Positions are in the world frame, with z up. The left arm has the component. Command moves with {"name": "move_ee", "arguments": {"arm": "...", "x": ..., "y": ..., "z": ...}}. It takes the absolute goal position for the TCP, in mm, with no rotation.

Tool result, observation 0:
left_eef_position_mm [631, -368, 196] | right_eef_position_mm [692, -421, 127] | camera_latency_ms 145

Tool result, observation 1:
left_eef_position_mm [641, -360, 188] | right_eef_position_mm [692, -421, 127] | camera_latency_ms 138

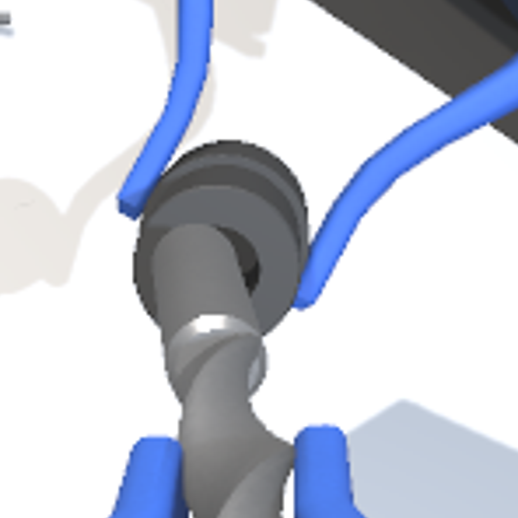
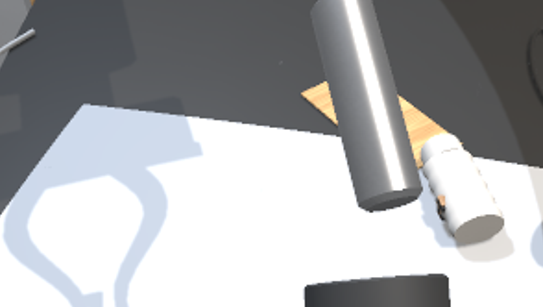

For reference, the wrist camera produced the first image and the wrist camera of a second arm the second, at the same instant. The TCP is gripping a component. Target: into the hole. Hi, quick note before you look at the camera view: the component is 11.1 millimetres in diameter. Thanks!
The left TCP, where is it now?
[641, -360, 188]
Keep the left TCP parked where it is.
{"name": "move_ee", "arguments": {"arm": "left", "x": 641, "y": -360, "z": 188}}
